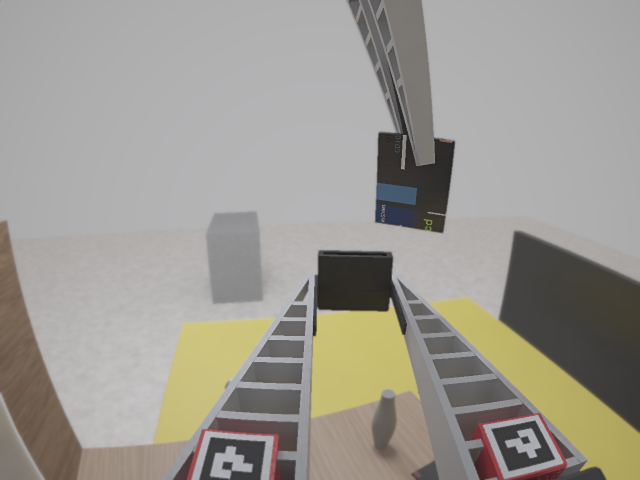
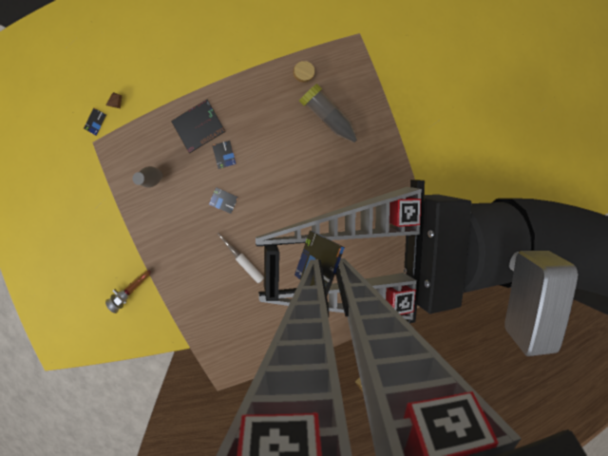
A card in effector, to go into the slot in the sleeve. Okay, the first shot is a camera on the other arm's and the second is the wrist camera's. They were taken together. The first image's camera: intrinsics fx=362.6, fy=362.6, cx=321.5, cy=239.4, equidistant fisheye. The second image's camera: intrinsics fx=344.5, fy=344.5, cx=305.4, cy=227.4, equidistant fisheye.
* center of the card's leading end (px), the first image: [409, 226]
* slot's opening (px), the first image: [355, 253]
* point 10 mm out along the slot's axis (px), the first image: [356, 228]
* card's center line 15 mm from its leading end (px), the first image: [412, 186]
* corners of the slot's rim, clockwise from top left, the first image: [323, 251], [386, 253], [387, 255], [323, 254]
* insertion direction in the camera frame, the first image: [-0.01, 0.95, 0.30]
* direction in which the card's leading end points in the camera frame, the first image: [0.03, 0.85, 0.52]
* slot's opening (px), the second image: [272, 276]
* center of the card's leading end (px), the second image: [303, 253]
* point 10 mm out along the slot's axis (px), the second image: [274, 283]
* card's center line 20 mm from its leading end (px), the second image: [321, 265]
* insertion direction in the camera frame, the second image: [-0.17, -0.19, 0.97]
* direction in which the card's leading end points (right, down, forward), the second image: [-0.40, -0.20, 0.89]
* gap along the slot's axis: 15.1 mm
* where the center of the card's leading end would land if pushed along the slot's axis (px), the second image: [299, 246]
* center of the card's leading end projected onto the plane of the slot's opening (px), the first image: [405, 268]

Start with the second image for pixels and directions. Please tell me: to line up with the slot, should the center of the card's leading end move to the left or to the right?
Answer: left

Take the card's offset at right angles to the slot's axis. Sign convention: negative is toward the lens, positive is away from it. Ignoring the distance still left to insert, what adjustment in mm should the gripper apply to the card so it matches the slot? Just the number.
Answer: 11.0

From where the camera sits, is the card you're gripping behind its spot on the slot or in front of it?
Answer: In front

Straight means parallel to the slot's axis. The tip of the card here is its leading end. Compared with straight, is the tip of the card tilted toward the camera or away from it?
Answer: The tip is tilted 6.6° toward the camera.

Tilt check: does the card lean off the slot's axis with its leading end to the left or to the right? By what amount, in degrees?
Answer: 12.7° left

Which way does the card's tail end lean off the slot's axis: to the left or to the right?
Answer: right

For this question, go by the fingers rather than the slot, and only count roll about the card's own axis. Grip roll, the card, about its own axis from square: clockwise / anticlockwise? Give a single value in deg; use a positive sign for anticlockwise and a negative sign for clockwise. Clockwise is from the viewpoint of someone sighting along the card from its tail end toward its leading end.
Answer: -23.0

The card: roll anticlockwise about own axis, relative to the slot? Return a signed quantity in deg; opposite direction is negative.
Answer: -17.6
